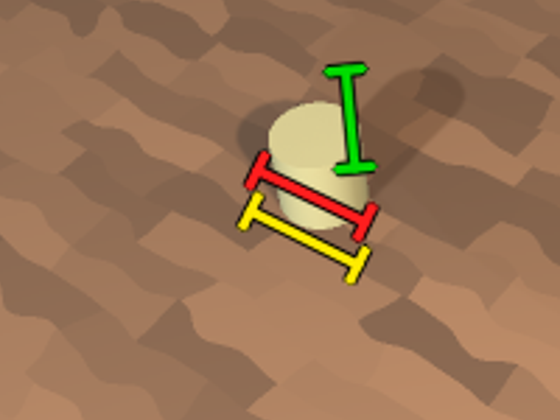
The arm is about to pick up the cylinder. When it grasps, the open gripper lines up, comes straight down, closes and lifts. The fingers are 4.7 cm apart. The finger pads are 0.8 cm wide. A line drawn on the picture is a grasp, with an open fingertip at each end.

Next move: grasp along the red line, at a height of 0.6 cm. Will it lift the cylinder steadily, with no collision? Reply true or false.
true
